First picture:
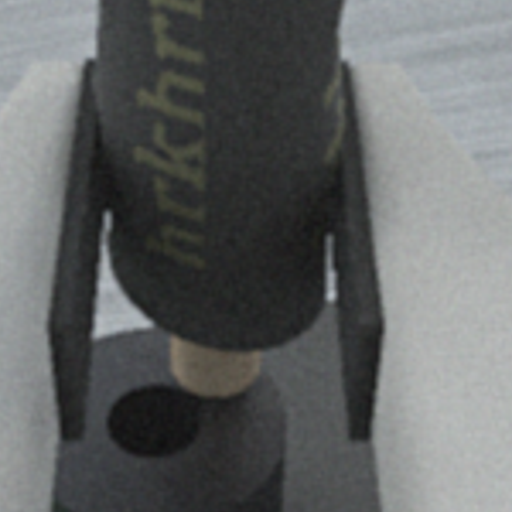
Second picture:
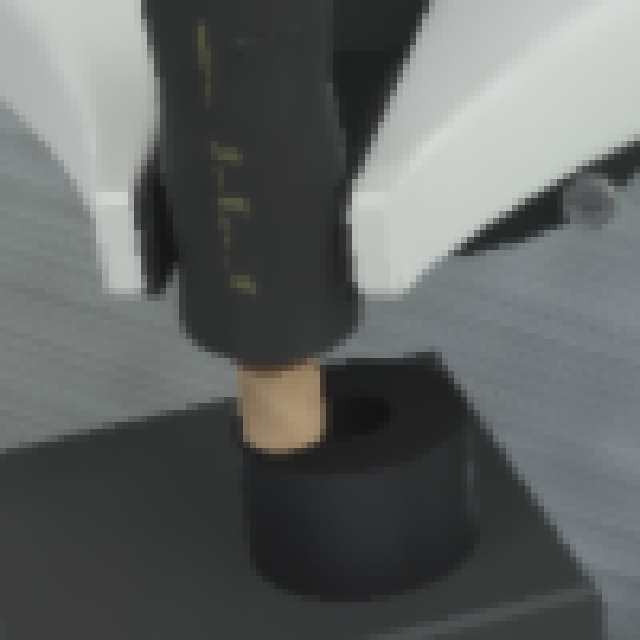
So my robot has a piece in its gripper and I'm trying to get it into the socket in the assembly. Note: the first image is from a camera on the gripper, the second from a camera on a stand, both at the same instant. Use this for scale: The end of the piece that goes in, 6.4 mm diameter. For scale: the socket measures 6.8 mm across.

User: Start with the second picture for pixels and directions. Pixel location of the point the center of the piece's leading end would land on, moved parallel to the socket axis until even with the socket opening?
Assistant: (285, 443)

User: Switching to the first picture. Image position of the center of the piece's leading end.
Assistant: (216, 364)

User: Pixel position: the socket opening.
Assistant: (154, 420)

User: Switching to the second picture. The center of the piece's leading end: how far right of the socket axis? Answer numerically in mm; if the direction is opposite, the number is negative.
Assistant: -5.3

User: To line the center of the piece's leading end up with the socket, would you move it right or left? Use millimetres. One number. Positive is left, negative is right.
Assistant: -5.3

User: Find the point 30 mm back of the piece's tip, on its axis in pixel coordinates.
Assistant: (244, 85)

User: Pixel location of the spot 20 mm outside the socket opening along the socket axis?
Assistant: (323, 191)

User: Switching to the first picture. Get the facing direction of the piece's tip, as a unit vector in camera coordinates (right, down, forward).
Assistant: [-0.01, 0.75, 0.66]

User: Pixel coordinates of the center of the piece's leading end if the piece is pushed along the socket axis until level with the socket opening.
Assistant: (216, 373)

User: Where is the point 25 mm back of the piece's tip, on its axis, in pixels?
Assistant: (216, 81)

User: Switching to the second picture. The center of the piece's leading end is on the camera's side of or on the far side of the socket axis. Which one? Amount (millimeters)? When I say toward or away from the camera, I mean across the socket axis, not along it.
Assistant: Camera's side, 3.1 mm

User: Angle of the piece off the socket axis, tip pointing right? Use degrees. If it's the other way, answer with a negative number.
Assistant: 0

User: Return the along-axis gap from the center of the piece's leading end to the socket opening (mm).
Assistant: 1.0 mm

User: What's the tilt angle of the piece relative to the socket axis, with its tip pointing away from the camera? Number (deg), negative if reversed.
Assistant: -1

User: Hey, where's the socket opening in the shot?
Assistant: (349, 415)

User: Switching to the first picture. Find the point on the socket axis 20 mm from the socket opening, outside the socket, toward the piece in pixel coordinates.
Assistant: (145, 199)

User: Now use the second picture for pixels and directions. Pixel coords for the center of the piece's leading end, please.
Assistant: (284, 432)

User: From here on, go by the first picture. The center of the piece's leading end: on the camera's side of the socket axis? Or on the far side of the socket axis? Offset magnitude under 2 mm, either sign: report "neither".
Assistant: Far side

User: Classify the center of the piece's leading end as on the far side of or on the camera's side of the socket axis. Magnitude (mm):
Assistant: Far side, 4.3 mm

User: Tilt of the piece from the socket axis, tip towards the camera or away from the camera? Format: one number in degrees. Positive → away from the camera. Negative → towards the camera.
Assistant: 1

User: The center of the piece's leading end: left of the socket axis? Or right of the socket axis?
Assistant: Right

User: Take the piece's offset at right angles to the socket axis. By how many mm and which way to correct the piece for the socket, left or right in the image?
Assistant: 4.4 mm left
